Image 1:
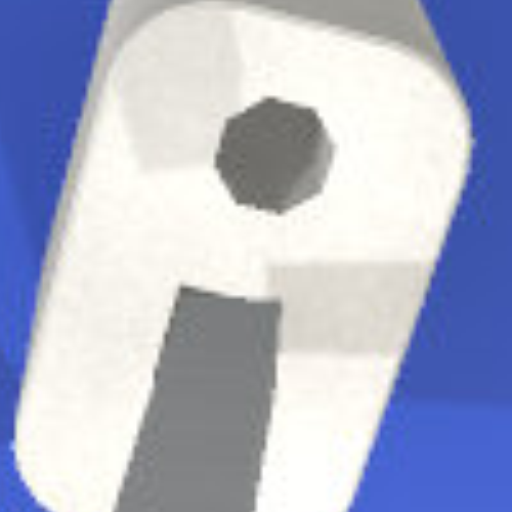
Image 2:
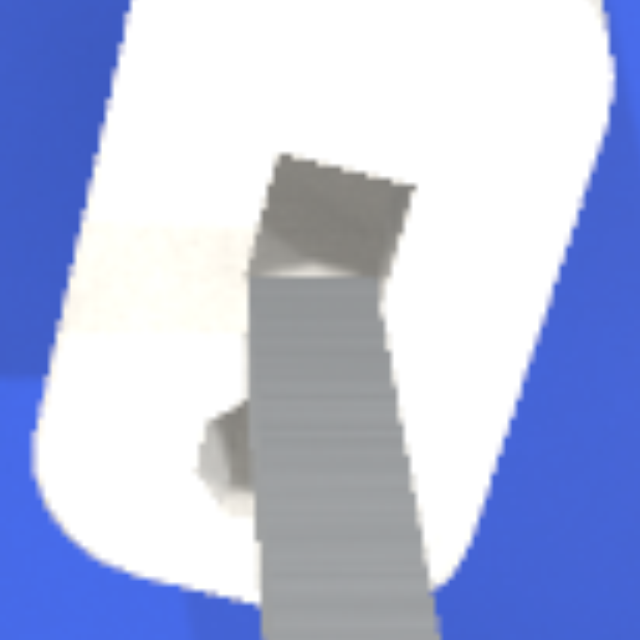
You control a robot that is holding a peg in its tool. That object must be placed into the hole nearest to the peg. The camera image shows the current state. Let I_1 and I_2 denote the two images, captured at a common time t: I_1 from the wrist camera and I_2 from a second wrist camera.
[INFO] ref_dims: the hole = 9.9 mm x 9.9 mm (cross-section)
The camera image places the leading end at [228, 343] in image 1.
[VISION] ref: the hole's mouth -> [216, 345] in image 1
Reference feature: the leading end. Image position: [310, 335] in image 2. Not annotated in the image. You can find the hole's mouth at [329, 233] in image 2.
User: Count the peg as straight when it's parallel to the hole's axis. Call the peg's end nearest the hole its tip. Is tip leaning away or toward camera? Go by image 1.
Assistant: away
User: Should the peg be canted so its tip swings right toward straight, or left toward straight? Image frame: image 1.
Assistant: Left
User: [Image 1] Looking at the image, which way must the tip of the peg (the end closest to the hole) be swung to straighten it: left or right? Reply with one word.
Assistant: left
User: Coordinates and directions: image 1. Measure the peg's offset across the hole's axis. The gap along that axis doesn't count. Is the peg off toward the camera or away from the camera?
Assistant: toward the camera
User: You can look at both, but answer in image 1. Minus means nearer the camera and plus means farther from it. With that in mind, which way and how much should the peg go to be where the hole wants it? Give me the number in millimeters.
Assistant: +3.8 mm
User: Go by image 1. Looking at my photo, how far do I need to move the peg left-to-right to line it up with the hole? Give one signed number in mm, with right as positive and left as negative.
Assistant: -1.1 mm
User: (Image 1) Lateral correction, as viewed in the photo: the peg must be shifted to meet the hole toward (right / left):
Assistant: Left
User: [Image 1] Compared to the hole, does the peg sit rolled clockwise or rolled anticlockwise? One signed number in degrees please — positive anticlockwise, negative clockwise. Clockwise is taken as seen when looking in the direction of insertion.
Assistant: +13
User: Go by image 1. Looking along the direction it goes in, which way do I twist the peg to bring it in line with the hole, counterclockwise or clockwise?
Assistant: Twist it 13° clockwise.
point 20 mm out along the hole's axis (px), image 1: [220, 433]
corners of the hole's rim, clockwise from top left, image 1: [179, 283], [283, 309], [253, 404], [151, 379]
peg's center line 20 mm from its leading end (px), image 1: [208, 429]
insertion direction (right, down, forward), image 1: [0.07, -0.45, 0.89]
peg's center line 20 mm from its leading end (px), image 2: [327, 472]
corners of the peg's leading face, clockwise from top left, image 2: [247, 277], [376, 276], [372, 392], [246, 392]
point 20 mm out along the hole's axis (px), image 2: [314, 346]
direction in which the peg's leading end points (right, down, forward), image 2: [-0.02, -0.52, 0.85]
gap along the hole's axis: 9.2 mm
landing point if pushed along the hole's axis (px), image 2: [317, 284]
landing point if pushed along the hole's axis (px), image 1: [226, 306]
